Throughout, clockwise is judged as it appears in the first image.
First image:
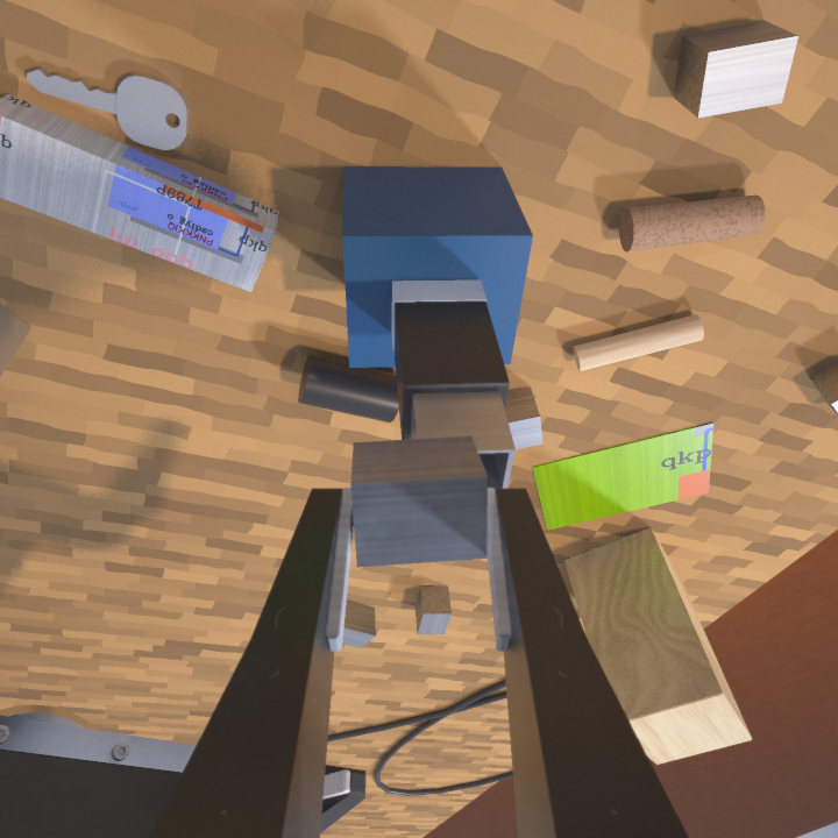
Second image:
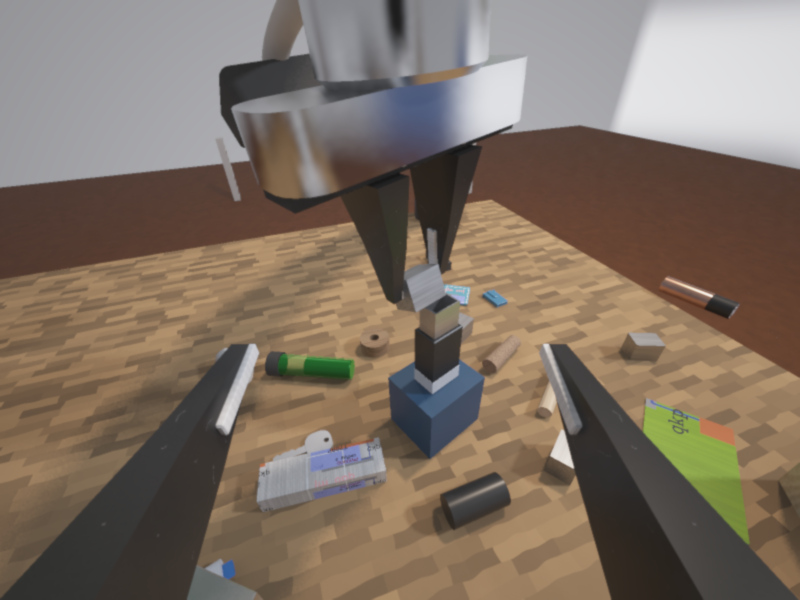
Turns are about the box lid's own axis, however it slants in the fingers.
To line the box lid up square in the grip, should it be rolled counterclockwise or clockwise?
Clockwise

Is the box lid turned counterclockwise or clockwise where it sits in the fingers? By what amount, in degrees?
Counterclockwise, 2°
